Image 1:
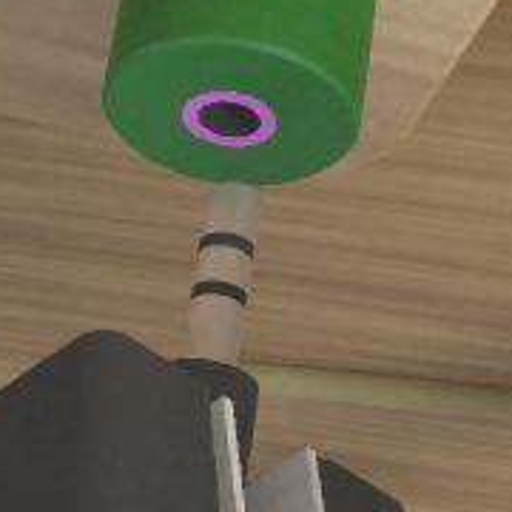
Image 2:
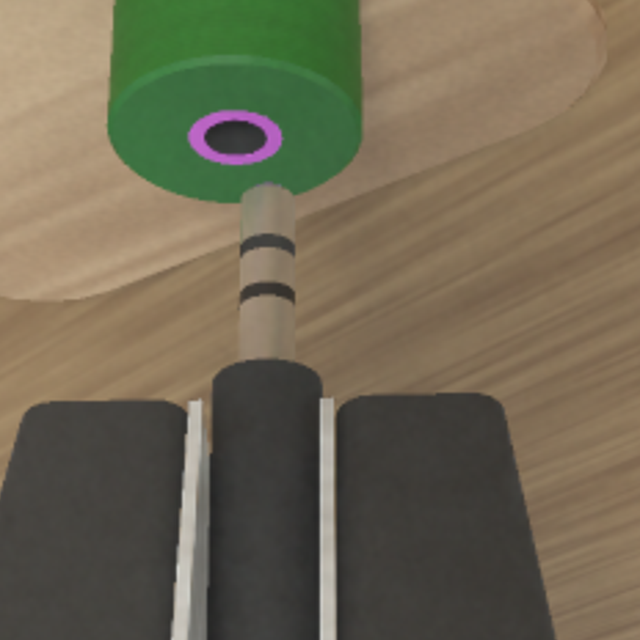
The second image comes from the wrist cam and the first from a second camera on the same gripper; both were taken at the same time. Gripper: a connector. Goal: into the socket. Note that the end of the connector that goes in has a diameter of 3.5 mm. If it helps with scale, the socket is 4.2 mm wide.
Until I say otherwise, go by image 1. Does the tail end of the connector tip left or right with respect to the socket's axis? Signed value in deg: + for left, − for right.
0.0
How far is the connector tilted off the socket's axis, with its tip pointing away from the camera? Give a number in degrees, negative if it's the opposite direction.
0.0
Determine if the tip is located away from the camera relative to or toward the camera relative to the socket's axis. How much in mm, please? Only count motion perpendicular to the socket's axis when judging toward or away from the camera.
1.9 mm away
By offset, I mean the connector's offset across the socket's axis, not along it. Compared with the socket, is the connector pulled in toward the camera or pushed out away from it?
Pushed out
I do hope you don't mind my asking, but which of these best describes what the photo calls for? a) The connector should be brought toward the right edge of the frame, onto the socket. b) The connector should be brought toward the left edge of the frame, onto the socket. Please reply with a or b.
b
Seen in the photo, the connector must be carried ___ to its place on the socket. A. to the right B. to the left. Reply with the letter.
B
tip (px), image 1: (235, 190)
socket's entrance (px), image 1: (229, 119)
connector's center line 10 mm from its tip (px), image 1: (214, 326)
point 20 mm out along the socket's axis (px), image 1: (183, 395)
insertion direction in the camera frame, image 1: [0.18, -0.89, 0.41]
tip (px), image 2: (268, 193)
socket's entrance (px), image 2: (235, 137)
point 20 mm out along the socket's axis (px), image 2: (231, 409)
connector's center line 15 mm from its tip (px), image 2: (267, 398)
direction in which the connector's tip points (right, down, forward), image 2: [-0.02, -0.86, 0.51]
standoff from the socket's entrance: 4.1 mm
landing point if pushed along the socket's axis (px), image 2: (268, 141)
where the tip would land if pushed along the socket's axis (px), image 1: (244, 137)
